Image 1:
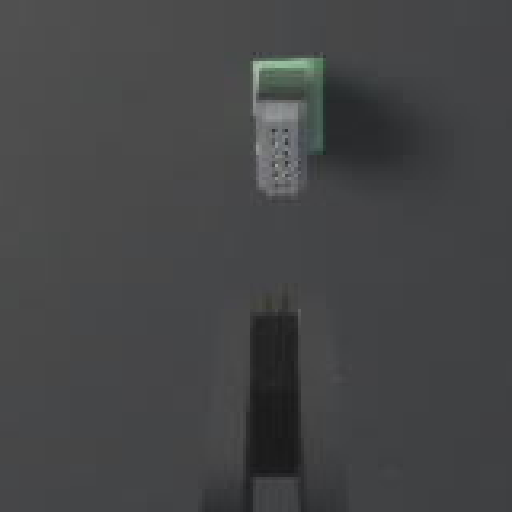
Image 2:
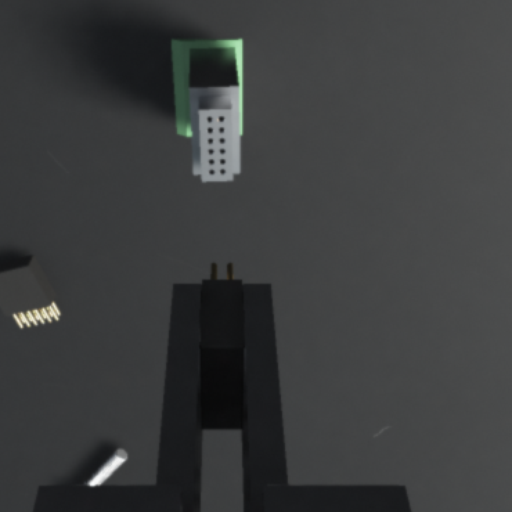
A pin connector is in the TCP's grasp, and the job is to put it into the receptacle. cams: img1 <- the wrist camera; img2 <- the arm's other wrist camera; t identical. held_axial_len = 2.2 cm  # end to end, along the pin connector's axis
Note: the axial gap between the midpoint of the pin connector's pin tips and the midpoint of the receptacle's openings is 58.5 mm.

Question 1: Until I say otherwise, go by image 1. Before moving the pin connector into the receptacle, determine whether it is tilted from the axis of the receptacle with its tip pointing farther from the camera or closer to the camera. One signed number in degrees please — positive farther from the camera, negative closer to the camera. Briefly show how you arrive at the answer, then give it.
Tip at (275, 331)
20 mm back along its center line: (275, 424)
If it were straight, that would be at (270, 421)
The difference has a component of 2.3 px farther from the camera
At about 5.53 px/mm, that's 2.3 / 5.53 = 0.4 mm
Its tail end leans asin(0.4 / 20) = 1° that way, so its tip points closer to the camera
So: -1

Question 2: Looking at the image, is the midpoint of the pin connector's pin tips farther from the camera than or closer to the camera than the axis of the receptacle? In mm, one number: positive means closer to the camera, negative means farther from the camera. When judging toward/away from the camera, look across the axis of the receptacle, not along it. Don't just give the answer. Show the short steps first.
Image 1: tip at (275, 331), receptacle at (281, 159)
Image 2: tip at (222, 297), receptacle at (216, 146)
Let g be the gap along the axis, d the offset away from image 1's camera, and s the offset to the right in image 1
s ≈ 0.6 mm
In image 1 it looks 25.8 mm out along the axis: 0.41 g + 0.91 d = 25.8
In image 2 it looks 24.0 mm out along the axis: 0.44 g - 0.89 d - 0.08 s = 24.0
Solving: g = 58.6 mm, d = 1.9 mm
So: -1.9
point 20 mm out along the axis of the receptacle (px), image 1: (278, 202)
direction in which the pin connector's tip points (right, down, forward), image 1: [0.00, -0.42, 0.91]
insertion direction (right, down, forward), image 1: [0.03, -0.40, 0.92]
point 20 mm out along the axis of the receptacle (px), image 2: (218, 191)
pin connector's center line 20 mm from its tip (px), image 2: (222, 379)
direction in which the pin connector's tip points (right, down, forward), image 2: [0.00, -0.63, 0.78]
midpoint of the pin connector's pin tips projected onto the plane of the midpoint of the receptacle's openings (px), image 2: (214, 137)
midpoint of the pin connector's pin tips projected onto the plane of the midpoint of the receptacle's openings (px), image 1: (283, 168)

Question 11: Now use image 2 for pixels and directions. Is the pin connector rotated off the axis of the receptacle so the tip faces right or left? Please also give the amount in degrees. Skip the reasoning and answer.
right, 2 deg
